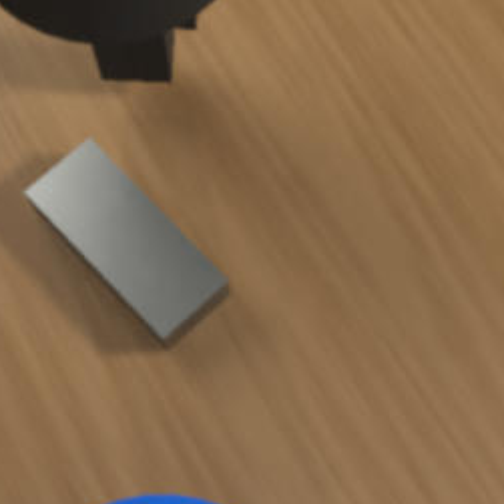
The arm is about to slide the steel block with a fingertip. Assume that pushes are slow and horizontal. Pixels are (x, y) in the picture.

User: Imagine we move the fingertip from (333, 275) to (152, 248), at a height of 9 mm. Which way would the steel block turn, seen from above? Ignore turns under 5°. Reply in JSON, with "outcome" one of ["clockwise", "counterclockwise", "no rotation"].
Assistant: {"outcome": "clockwise"}
